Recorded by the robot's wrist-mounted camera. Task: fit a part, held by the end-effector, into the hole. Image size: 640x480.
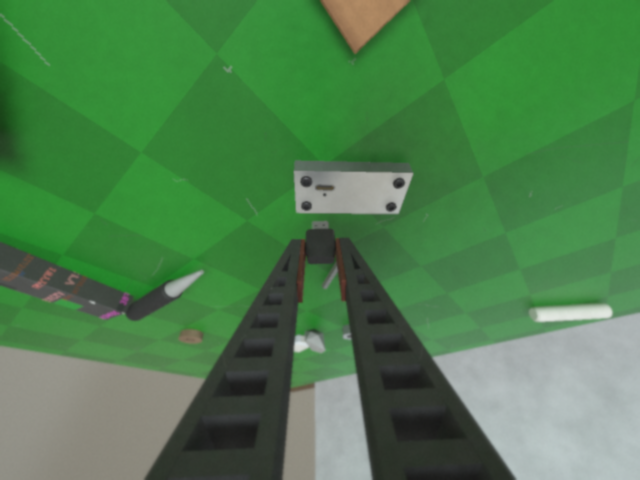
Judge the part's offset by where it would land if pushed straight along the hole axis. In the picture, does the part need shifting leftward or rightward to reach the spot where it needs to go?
It needs shifting rightward.
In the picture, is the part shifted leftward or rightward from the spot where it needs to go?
It's shifted leftward.
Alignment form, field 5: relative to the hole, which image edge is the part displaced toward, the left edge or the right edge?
Left edge
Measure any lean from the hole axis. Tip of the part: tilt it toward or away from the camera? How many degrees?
Toward, 6°
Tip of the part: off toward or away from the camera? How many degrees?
Away, 6°
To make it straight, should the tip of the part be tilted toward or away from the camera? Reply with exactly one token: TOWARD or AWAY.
TOWARD
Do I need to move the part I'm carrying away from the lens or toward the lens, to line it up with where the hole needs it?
I need to move it toward the lens.
